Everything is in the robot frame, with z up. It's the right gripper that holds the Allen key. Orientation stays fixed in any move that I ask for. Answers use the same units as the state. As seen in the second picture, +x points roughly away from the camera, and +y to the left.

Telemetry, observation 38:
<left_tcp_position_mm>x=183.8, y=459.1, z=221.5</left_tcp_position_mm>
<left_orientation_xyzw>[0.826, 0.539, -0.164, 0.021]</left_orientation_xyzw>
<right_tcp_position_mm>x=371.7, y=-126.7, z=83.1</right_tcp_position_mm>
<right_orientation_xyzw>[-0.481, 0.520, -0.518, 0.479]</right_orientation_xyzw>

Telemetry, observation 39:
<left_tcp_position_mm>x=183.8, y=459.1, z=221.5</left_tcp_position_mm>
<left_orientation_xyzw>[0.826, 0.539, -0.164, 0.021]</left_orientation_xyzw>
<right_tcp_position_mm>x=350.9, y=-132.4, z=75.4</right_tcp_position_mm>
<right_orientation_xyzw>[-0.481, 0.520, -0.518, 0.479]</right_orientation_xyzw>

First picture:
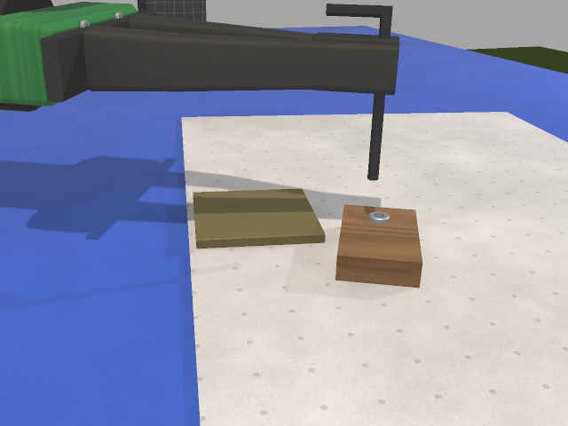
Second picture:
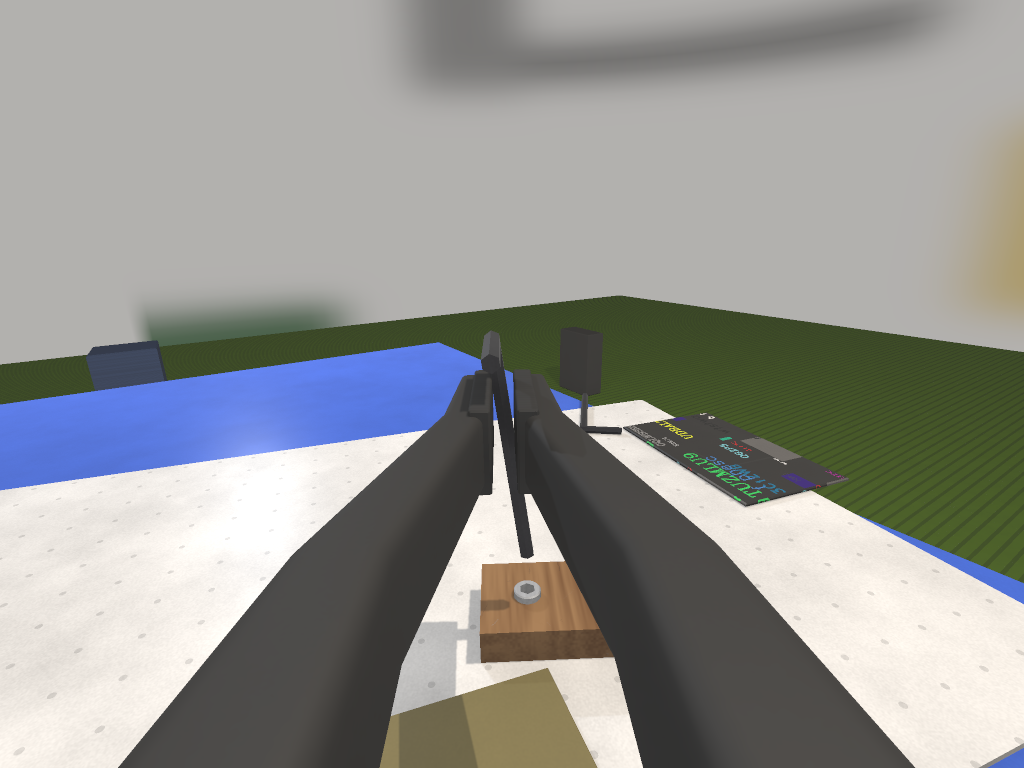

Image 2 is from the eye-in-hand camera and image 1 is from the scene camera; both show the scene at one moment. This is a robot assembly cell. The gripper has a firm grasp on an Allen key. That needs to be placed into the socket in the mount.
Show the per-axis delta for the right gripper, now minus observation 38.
x=-20.8, y=-5.7, z=-7.7
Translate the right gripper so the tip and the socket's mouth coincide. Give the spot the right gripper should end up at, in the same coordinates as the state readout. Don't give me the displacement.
x=355.0, y=-132.9, z=59.7
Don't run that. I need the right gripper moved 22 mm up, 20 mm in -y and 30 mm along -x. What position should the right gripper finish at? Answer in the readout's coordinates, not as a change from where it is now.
x=320.9, y=-152.4, z=97.4
